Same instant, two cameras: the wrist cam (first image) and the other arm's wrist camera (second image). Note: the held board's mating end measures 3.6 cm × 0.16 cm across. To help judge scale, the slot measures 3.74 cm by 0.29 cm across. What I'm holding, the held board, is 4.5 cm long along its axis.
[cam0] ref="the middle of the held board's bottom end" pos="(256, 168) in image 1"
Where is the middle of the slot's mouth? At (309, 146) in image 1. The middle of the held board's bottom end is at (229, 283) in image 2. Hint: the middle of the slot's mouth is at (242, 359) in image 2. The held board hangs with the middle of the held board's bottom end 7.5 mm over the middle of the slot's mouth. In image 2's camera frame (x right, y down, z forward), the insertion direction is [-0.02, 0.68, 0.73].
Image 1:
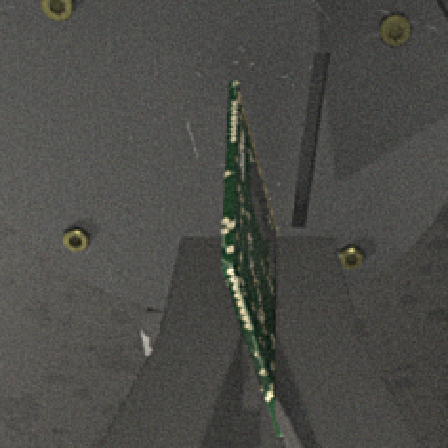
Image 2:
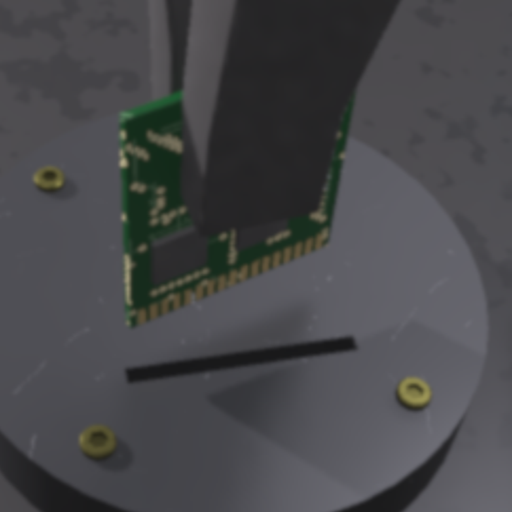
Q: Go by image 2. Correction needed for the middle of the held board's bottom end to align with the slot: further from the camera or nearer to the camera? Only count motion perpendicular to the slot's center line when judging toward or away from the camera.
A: Nearer

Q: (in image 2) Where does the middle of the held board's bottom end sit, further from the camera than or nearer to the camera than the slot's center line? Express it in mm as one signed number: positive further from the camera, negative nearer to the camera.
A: 8.8

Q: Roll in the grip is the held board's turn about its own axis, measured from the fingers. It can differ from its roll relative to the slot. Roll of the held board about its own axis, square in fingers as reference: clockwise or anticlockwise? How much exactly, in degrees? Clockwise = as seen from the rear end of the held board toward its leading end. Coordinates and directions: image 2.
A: 12 degrees anticlockwise

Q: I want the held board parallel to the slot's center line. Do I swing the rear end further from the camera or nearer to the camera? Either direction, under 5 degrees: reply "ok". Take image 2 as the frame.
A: ok

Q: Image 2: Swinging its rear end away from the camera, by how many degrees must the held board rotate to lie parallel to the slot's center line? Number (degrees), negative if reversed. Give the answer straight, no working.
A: 1

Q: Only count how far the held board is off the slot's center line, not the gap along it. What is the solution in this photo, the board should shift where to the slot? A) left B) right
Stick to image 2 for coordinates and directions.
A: B

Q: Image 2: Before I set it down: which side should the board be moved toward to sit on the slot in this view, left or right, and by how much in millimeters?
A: Right, 3.6 millimeters

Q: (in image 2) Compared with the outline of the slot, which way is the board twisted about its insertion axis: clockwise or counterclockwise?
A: It's twisted counterclockwise.

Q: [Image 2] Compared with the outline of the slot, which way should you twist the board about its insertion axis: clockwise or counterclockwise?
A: Twist it clockwise.
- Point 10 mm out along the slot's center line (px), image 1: (311, 178)
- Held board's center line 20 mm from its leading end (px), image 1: (257, 243)
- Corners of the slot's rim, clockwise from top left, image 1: (313, 52), (330, 53), (305, 227), (290, 226)
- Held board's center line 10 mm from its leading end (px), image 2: (233, 242)
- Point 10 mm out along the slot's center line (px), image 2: (248, 320)
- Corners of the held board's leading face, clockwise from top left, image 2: (125, 322), (322, 239), (328, 246), (130, 330)
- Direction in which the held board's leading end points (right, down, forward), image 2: [0.01, 0.66, 0.75]
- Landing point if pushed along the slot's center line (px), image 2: (226, 312)
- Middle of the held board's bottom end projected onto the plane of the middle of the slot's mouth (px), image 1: (257, 145)

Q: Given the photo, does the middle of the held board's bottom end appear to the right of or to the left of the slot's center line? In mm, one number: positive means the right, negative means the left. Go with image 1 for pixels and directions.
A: -9.5

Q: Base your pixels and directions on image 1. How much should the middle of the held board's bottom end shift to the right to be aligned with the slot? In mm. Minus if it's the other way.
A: 9.5
